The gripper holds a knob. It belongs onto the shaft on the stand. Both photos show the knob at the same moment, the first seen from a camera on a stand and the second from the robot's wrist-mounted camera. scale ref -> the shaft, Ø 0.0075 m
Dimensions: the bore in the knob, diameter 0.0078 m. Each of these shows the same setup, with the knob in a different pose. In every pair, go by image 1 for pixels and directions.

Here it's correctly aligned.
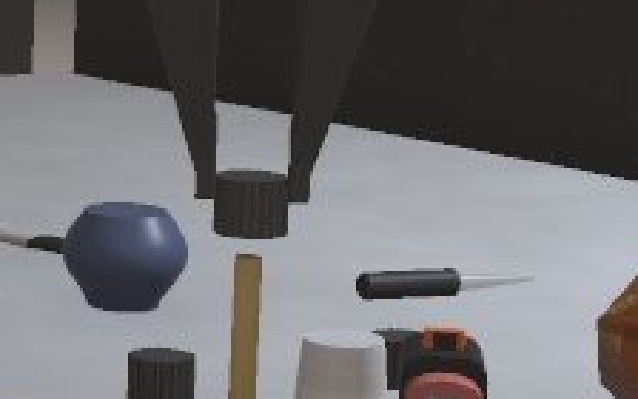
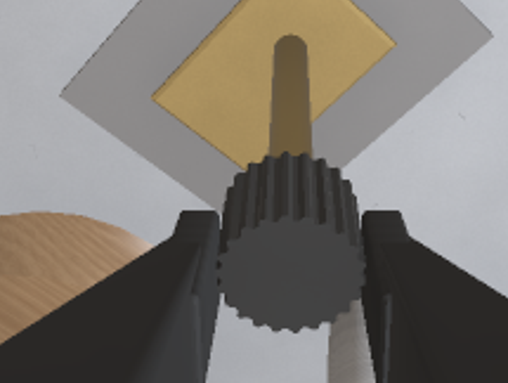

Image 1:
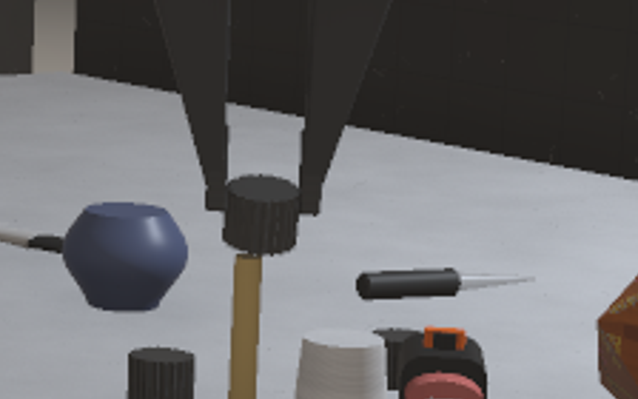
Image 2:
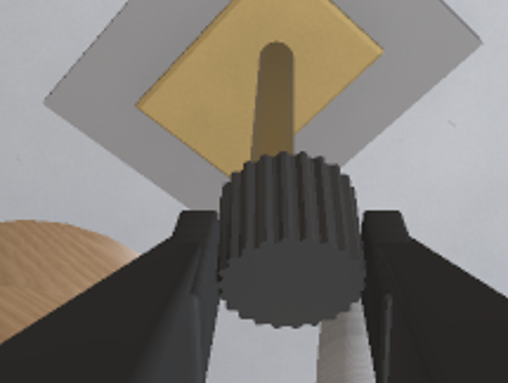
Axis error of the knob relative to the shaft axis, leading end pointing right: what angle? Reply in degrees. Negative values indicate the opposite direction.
-2
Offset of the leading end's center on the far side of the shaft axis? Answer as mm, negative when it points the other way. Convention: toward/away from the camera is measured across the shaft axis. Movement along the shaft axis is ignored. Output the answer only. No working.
2
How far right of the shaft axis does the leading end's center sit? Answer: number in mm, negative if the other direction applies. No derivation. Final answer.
3
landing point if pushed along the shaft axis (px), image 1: [258, 255]
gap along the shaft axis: 4 mm
